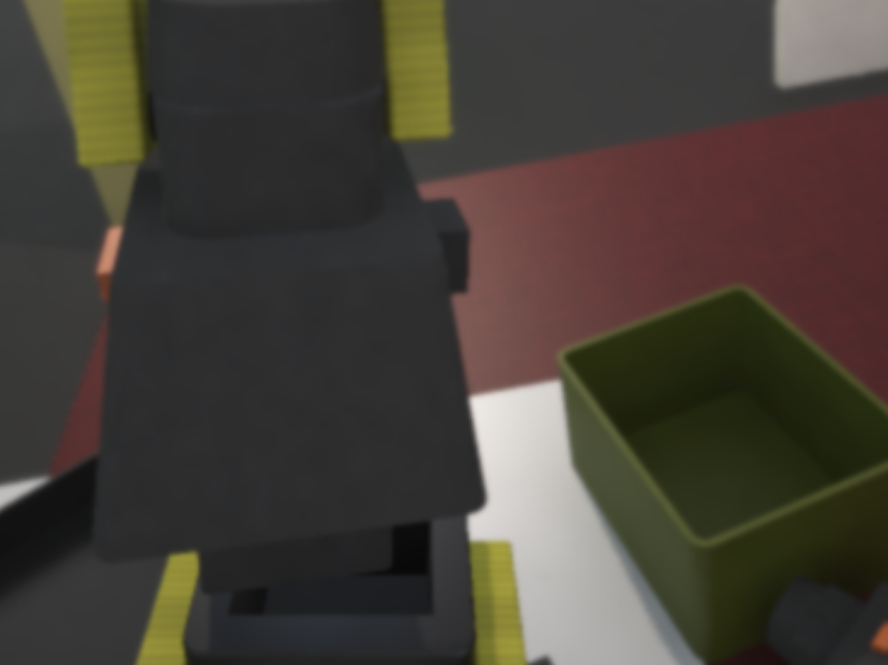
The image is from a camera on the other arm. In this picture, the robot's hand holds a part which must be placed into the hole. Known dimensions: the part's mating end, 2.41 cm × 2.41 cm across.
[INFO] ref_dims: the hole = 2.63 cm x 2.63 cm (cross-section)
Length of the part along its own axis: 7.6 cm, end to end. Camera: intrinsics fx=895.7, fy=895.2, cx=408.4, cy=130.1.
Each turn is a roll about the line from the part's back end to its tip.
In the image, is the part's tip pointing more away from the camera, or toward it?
Away

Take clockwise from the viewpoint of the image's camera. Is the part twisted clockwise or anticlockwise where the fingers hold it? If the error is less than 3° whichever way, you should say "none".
none
